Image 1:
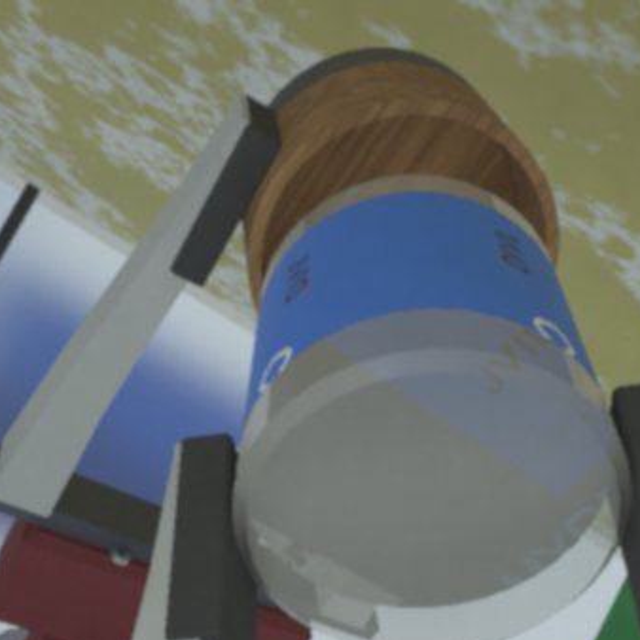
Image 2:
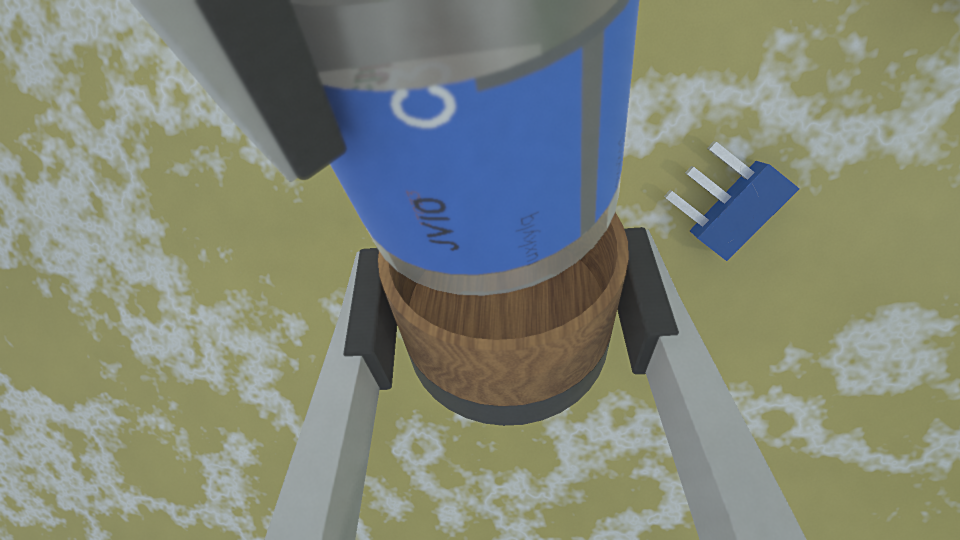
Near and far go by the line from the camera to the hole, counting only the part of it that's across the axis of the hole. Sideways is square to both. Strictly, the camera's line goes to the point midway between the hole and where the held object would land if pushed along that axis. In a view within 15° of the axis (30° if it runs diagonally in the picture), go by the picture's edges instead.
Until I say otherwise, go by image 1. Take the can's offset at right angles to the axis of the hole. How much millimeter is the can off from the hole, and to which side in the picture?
3.3 mm to the left

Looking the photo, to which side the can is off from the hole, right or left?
Left

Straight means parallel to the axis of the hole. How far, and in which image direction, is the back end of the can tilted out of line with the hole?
7° to the left
